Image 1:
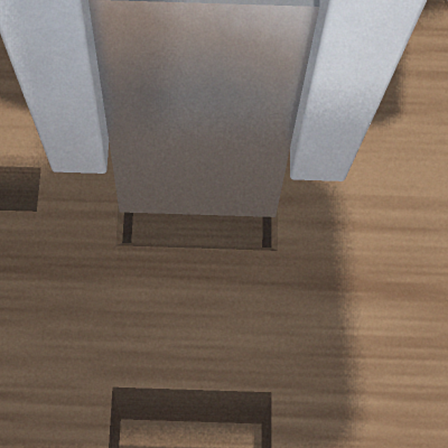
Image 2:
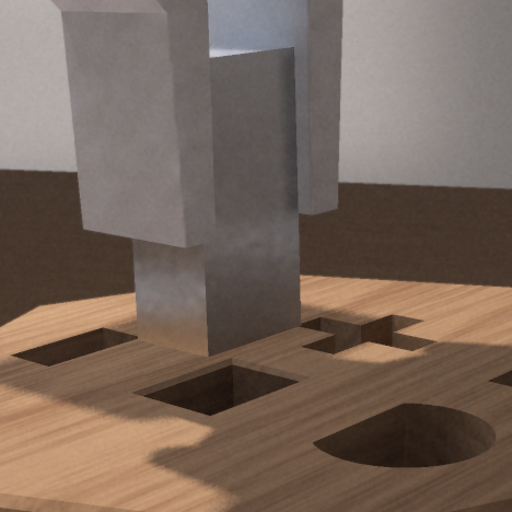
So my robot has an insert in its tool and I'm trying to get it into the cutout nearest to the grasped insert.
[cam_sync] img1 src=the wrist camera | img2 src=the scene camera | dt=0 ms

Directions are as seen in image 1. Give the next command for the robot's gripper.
It's lined up and straight, so guide it straight in.

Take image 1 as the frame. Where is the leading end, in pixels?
(199, 165)

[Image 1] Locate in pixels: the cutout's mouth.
(198, 194)

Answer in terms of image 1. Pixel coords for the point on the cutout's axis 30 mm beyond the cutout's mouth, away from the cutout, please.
(202, 77)

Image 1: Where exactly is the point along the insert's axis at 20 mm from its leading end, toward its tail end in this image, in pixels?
(201, 84)

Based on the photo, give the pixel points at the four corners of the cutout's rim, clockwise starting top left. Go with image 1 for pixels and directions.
(128, 145), (272, 150), (272, 245), (121, 240)

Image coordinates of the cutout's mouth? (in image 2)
(221, 385)

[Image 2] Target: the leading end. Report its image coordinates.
(220, 332)

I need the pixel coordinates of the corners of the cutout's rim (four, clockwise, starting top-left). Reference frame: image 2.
(138, 392), (232, 359), (304, 377), (210, 413)

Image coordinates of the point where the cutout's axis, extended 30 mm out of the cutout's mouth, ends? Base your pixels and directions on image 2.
(215, 204)

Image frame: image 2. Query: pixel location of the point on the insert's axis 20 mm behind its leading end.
(215, 210)

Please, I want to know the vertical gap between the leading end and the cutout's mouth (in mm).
8.9

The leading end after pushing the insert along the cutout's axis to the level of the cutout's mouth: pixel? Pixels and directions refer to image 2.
(222, 385)

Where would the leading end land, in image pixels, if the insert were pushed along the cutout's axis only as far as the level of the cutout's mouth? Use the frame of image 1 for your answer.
(198, 194)

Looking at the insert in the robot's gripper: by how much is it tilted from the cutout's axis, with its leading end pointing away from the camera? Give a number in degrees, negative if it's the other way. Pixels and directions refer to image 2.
0
